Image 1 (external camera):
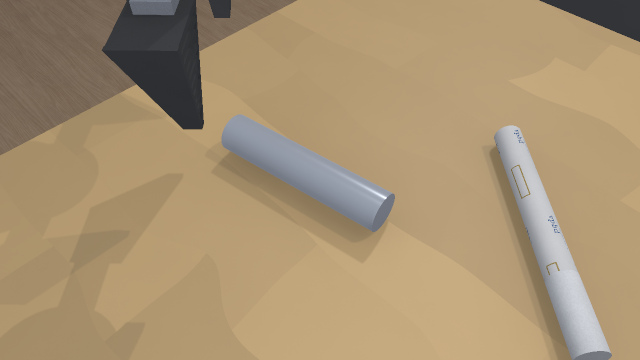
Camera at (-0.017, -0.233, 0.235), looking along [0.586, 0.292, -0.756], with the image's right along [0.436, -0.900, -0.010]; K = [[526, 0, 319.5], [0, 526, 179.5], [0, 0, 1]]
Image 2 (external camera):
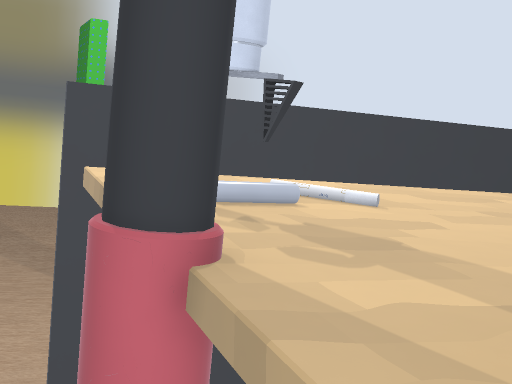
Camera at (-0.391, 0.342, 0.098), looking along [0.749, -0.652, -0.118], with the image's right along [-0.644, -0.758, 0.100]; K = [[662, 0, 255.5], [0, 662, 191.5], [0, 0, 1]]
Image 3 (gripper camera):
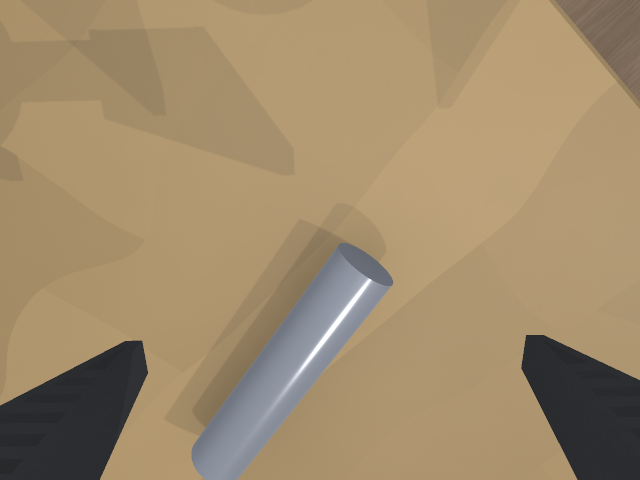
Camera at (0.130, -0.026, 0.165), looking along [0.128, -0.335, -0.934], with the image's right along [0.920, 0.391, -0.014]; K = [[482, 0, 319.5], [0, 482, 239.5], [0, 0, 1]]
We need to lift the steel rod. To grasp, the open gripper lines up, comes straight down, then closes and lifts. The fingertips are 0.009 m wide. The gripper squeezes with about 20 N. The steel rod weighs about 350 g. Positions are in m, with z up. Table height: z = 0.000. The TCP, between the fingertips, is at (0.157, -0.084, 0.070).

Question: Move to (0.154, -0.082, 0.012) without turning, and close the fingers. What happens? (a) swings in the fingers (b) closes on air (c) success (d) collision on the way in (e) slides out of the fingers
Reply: e

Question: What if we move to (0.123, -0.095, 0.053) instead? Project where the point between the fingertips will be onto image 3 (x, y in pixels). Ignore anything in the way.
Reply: (196, 304)
